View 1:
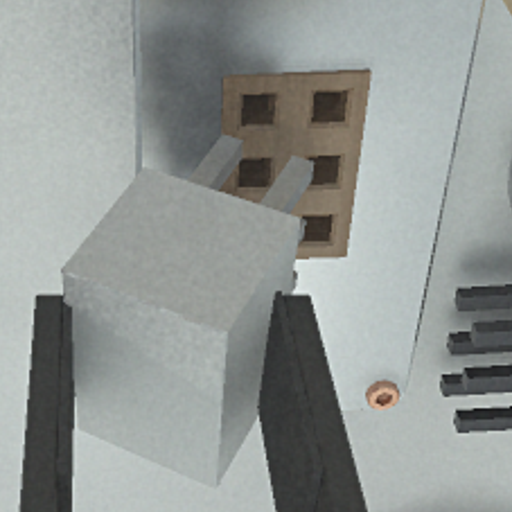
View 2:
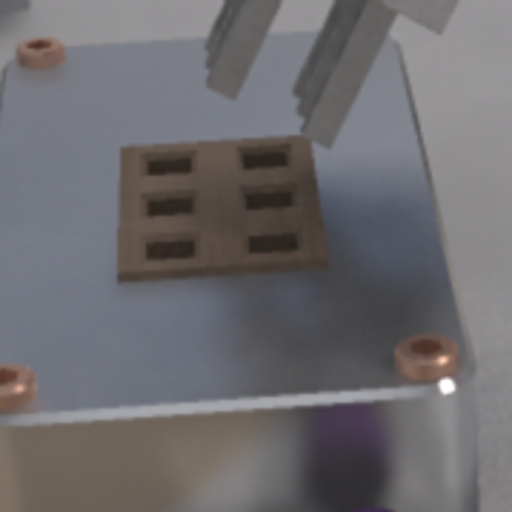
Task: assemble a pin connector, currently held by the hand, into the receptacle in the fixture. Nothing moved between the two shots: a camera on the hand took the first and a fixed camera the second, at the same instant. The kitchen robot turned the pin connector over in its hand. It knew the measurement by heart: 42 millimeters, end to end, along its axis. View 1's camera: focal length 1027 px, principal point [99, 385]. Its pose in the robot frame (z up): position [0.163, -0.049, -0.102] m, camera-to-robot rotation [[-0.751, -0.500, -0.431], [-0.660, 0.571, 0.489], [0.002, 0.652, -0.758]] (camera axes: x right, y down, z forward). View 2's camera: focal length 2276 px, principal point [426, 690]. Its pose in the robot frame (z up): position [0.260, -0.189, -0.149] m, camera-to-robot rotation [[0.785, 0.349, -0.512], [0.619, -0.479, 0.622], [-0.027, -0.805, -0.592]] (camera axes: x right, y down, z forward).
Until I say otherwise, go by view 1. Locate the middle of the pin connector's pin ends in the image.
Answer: [261, 213]
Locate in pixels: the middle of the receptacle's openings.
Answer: [289, 173]
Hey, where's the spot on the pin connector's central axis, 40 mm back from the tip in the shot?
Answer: [148, 378]
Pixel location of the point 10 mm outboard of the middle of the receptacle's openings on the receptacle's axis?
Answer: [297, 202]
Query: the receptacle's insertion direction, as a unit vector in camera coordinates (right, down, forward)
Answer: [0.00, -0.65, 0.76]
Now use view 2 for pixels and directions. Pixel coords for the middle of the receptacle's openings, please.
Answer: [219, 199]
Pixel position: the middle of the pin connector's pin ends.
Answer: [264, 95]
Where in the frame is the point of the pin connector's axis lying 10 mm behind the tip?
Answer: [302, 17]
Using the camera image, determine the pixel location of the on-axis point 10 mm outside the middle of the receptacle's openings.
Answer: [212, 120]
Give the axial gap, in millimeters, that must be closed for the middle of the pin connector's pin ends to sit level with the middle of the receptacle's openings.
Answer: 12.6 mm
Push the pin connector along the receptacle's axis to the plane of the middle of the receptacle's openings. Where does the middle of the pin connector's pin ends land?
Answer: [271, 195]
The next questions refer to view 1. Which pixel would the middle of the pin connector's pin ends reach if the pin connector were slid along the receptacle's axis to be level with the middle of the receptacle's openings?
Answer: [252, 176]
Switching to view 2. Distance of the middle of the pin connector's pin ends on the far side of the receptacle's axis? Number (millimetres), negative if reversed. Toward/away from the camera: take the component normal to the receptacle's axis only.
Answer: 0.3
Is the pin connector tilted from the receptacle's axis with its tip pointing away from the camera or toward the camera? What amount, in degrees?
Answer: Toward, 11°
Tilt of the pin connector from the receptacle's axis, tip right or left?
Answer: Left
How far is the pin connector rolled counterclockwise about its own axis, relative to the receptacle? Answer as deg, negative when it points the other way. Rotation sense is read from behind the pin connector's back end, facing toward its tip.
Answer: -3
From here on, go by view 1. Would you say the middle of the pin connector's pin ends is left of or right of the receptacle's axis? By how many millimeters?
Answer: Left, 6.2 mm
